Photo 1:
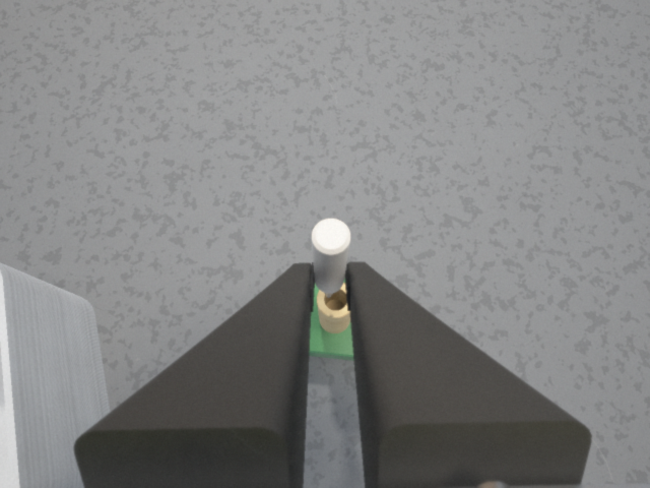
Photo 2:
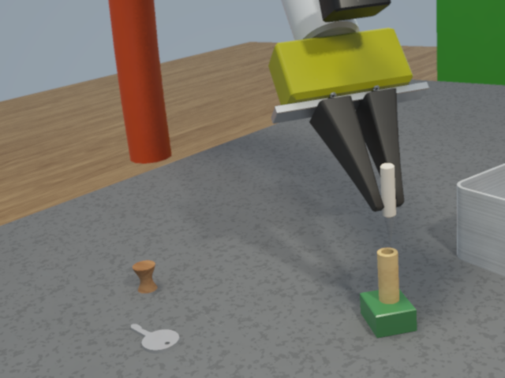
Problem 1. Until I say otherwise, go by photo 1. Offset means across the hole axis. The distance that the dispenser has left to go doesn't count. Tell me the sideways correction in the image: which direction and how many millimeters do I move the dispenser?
Right, 3 mm

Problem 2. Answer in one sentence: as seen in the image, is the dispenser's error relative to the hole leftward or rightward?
Its error is leftward.

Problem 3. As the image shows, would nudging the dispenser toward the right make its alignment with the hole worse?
No
